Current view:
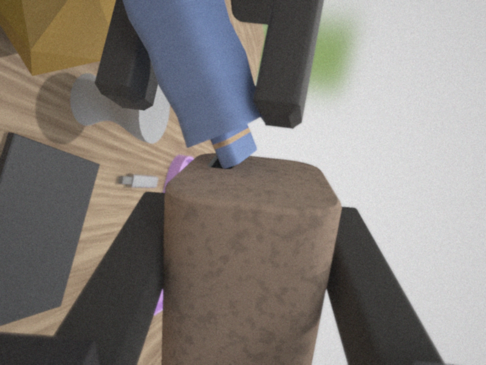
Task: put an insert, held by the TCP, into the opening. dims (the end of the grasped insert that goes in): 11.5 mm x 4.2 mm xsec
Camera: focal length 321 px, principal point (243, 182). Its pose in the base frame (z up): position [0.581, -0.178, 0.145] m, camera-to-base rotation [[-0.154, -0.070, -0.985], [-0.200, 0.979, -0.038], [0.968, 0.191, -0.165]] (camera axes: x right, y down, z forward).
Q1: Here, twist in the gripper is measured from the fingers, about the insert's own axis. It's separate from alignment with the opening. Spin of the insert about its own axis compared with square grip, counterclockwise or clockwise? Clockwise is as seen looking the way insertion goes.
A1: Clockwise
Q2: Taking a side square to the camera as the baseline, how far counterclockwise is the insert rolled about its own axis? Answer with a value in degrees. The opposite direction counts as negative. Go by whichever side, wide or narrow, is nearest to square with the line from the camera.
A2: -31
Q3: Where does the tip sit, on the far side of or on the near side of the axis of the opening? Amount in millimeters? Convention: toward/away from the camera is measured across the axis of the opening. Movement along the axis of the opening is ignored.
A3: 3 mm to the near side
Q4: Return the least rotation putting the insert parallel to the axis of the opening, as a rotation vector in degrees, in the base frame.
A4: [-26, -9, -2]
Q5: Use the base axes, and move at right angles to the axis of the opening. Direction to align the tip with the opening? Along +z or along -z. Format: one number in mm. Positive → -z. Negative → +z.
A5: 4
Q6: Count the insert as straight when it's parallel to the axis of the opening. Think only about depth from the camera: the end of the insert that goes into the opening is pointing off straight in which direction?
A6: Toward the camera
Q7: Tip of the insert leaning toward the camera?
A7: Yes
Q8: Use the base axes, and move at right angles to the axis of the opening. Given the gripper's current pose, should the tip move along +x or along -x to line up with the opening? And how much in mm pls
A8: 2 mm -x
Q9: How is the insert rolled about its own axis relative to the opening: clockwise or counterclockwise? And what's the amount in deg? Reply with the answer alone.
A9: 21 deg clockwise
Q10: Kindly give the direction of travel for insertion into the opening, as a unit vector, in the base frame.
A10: [-0.34, 0.94, 0.05]
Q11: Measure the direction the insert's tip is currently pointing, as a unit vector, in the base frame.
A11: [-0.32, 0.80, 0.51]
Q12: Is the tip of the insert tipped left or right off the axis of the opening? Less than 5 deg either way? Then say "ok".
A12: Right
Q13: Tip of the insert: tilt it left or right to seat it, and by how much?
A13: Left by 27°
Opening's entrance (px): (223, 161)
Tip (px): (241, 158)
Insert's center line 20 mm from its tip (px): (203, 68)
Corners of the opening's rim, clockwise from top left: (218, 155), (236, 157), (230, 168), (209, 166)
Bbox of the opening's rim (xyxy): [209, 155, 236, 168]
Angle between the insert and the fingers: 38 deg
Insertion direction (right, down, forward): [-0.09, 0.95, 0.29]
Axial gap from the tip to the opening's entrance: 2 mm
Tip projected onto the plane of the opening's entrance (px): (240, 166)
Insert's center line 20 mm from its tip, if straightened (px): (250, 60)
